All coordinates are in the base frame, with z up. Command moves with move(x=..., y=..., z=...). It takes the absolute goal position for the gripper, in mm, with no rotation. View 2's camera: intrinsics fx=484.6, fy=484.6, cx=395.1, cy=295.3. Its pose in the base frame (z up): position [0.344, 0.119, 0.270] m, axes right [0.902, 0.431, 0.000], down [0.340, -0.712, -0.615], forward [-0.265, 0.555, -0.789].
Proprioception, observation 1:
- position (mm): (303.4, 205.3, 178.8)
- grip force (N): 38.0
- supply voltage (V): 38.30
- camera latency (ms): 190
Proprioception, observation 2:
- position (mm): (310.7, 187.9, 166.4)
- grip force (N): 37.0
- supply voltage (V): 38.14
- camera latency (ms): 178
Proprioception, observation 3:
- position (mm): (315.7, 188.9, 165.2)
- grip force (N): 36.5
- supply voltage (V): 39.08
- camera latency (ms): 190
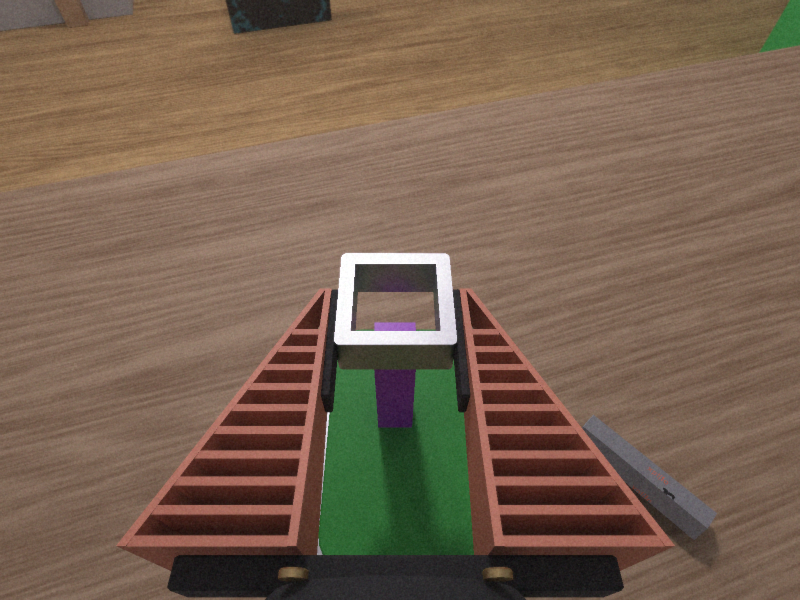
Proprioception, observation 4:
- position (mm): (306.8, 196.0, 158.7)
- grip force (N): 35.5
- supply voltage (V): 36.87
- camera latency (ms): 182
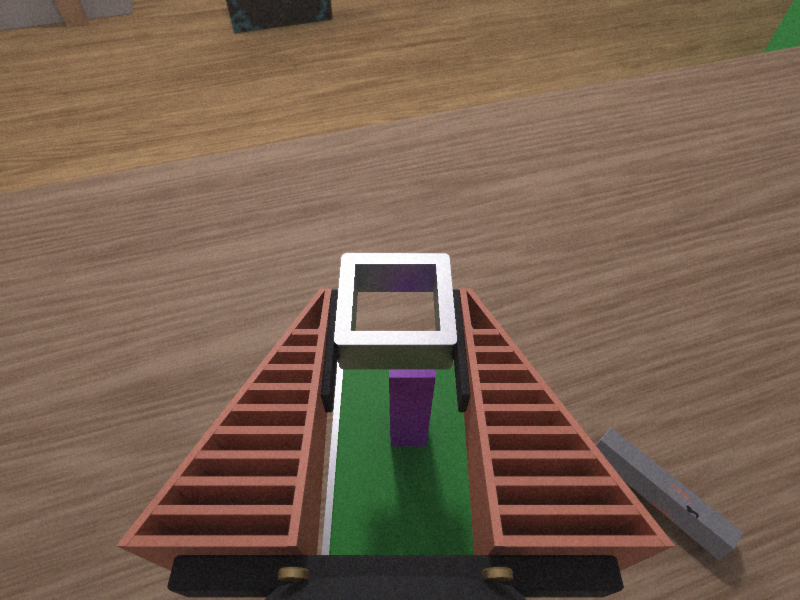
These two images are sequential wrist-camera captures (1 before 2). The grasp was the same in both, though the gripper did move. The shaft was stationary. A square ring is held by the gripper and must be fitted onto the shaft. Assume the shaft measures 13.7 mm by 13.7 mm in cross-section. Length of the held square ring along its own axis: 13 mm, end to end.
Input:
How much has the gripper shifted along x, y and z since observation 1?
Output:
(3.4, -9.3, -20.1)

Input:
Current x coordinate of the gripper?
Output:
306.8 mm
